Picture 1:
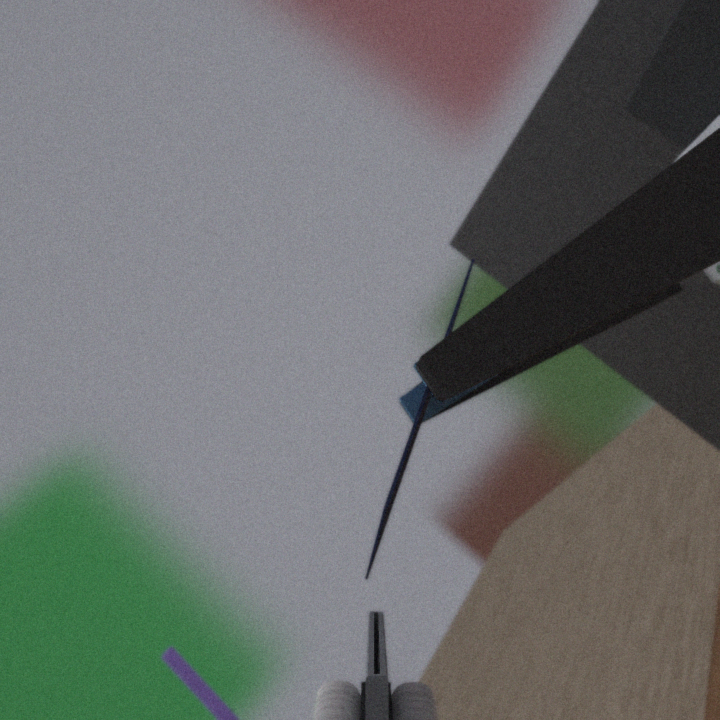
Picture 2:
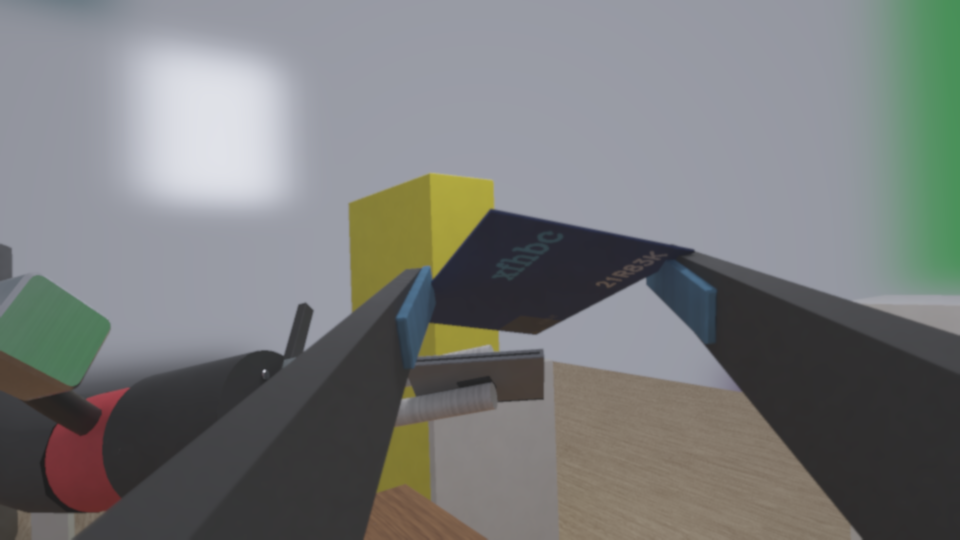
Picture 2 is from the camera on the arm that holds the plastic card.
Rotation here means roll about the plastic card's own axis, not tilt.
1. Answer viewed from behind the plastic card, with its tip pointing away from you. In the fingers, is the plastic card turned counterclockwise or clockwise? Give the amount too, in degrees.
4.9 degrees clockwise
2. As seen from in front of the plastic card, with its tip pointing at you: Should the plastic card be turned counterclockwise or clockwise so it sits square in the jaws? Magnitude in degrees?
4.9 degrees clockwise
